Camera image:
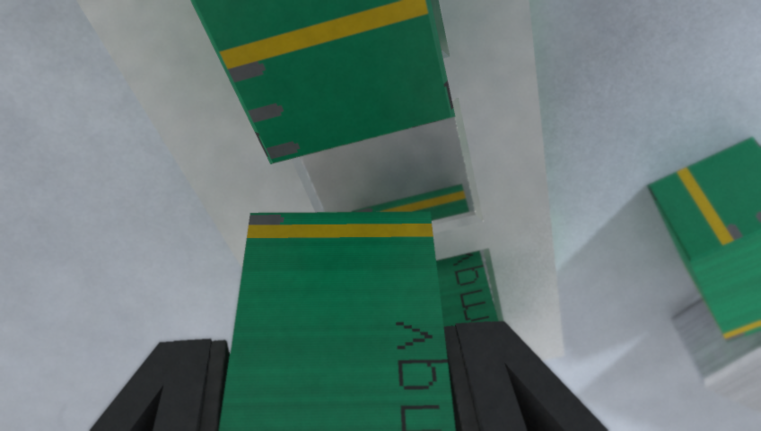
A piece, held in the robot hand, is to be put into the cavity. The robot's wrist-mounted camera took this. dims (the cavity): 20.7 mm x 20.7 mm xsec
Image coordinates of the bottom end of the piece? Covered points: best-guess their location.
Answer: (342, 265)
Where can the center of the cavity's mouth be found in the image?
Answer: (390, 185)
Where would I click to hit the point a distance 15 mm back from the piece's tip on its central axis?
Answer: (341, 377)
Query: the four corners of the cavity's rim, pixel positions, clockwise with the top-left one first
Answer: (292, 146), (452, 105), (476, 218), (339, 251)
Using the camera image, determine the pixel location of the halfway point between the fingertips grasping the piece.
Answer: (337, 385)
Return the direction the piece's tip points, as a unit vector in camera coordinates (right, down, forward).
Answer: [-0.02, -0.72, 0.69]
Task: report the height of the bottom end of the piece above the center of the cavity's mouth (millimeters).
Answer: 14
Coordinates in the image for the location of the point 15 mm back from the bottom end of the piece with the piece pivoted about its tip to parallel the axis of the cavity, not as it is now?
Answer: (349, 373)
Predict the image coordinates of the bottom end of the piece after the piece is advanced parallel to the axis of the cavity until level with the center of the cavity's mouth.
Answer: (337, 189)
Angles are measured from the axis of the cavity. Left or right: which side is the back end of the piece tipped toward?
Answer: Left
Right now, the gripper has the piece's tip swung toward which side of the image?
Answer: Right
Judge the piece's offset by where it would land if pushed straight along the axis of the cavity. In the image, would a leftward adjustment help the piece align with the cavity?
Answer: No
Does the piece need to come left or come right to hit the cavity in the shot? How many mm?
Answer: Right, 7 mm
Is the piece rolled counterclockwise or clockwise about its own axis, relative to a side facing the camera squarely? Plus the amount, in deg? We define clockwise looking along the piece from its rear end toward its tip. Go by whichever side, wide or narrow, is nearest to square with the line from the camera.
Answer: 2° counterclockwise
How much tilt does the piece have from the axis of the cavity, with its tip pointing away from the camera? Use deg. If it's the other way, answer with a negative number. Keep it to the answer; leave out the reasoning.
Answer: -2
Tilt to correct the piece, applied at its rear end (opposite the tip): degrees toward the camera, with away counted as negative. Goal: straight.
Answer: 2°
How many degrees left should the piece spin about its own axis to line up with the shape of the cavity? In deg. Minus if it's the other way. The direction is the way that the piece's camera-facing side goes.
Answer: +15
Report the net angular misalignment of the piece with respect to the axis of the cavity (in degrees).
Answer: 4
